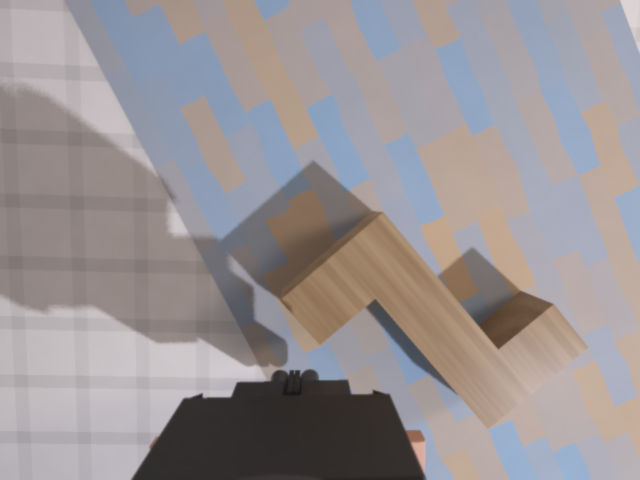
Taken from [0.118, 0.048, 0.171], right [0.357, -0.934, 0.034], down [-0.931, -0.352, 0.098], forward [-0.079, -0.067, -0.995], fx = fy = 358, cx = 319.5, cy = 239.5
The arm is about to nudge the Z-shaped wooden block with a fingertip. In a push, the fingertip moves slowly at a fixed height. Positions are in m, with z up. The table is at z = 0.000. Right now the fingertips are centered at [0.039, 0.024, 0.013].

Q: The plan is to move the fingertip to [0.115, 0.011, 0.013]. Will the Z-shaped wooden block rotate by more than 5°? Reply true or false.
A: true

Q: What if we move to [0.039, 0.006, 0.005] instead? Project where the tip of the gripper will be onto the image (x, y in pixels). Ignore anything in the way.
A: [331, 390]
